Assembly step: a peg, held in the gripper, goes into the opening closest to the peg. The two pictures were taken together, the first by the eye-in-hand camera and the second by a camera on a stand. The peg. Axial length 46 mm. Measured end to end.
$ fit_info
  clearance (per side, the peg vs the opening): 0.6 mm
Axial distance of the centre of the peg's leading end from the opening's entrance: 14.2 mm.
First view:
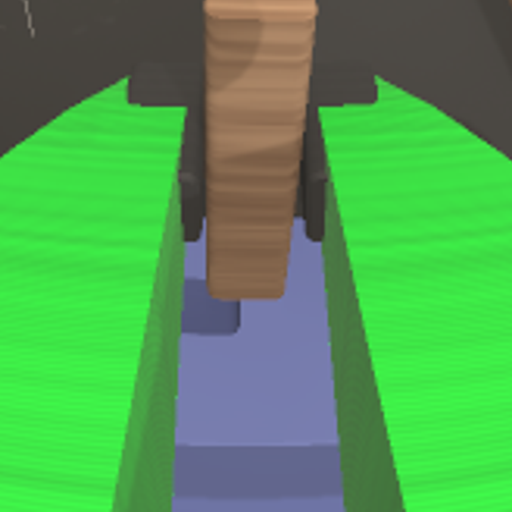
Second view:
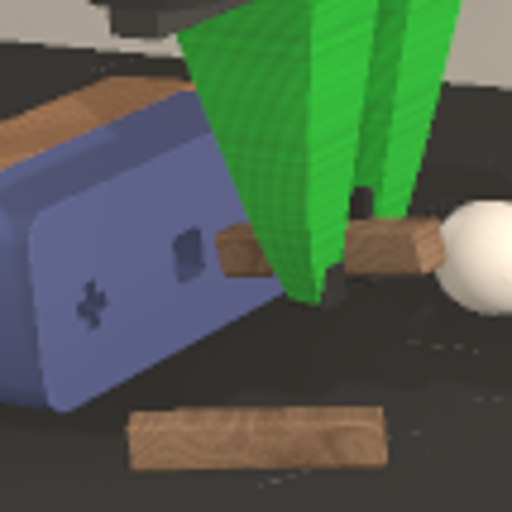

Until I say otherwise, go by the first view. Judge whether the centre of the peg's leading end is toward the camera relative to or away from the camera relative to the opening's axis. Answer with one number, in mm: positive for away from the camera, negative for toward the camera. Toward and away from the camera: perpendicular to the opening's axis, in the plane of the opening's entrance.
-4.9
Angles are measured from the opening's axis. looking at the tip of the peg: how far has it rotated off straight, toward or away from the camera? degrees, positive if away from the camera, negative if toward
+8°
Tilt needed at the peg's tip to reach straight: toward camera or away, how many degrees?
Toward, 8°
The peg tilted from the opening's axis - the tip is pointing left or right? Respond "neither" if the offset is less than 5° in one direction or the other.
neither
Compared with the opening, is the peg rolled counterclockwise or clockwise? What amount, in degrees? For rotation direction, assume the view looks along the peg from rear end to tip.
0°
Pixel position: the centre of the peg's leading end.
(245, 269)
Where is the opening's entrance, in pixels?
(201, 306)
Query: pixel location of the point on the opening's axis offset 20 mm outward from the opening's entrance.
(195, 212)
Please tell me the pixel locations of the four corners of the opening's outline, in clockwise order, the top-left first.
(165, 277), (240, 279), (239, 336), (160, 333)
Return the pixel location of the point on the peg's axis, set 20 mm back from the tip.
(250, 172)
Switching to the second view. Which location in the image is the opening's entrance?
(188, 255)
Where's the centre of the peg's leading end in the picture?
(230, 249)
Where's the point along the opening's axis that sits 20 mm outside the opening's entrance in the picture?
(274, 266)
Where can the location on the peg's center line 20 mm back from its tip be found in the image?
(315, 247)
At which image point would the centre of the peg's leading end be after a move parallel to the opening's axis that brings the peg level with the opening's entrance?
(170, 242)
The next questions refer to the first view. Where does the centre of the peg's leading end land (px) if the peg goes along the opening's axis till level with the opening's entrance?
(246, 332)
